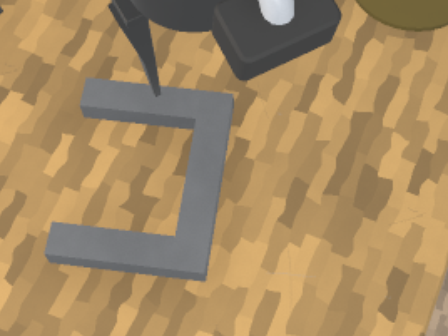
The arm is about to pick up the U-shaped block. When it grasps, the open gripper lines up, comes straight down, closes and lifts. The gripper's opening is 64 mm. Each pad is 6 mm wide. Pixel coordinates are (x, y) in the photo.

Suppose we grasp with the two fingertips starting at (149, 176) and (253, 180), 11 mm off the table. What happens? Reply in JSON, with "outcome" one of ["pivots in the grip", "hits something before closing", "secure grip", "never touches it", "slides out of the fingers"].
{"outcome": "secure grip"}
